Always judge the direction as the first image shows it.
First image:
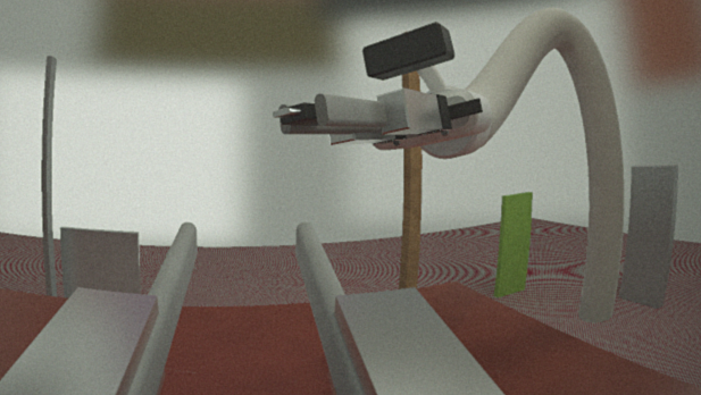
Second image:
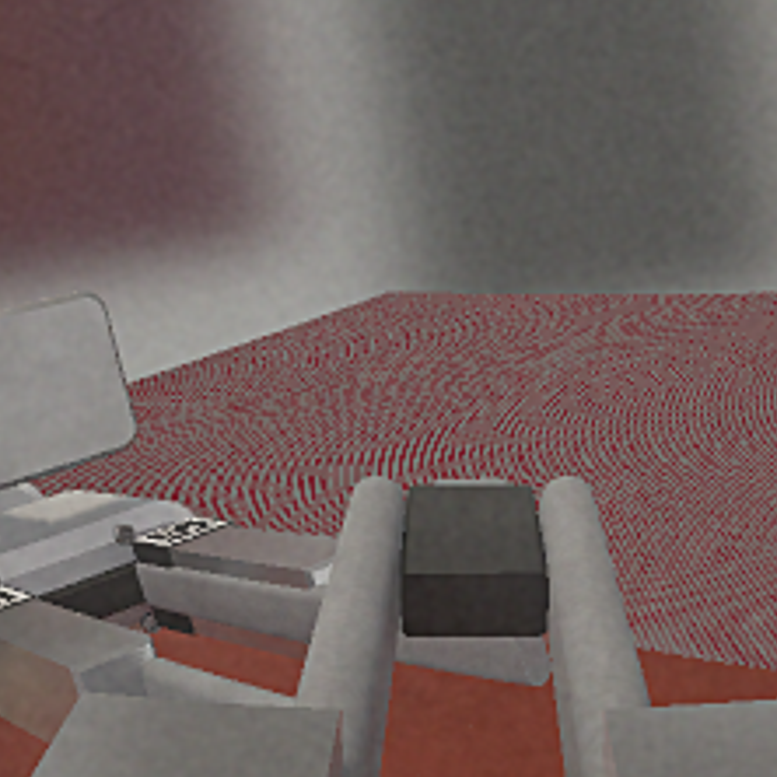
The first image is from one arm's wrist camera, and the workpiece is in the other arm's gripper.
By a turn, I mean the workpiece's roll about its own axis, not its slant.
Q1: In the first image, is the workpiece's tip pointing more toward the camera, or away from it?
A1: toward

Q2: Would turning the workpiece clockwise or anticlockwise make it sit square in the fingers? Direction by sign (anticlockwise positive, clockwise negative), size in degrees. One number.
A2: 0
